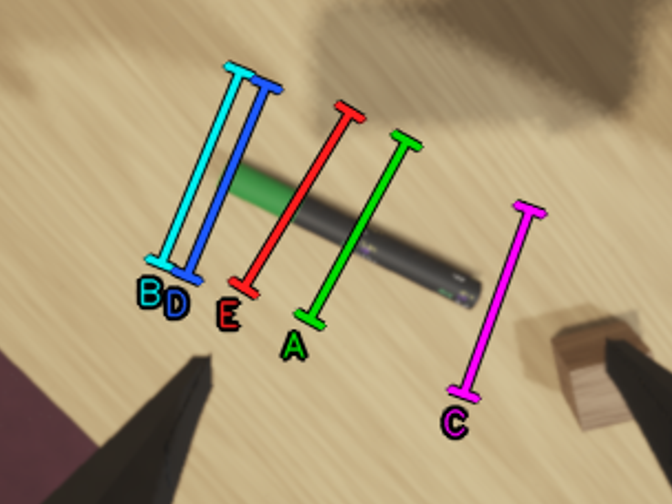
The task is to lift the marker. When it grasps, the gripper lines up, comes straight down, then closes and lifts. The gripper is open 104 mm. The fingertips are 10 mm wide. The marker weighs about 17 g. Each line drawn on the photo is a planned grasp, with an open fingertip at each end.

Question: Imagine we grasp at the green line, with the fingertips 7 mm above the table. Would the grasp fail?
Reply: No.
